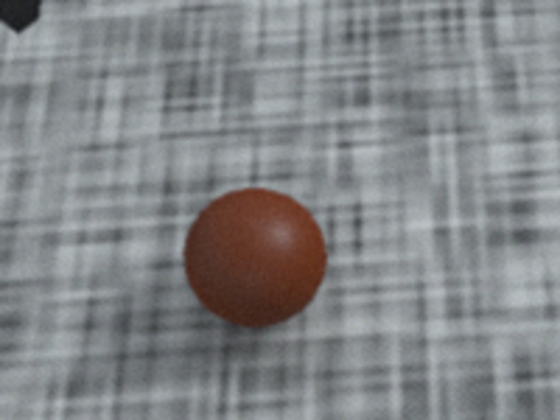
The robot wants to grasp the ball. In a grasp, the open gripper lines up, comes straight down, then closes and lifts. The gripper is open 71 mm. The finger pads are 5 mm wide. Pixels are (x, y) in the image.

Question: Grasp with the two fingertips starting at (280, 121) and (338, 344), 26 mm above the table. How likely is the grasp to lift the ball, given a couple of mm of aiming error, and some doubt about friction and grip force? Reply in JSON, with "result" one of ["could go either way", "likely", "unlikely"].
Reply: {"result": "unlikely"}
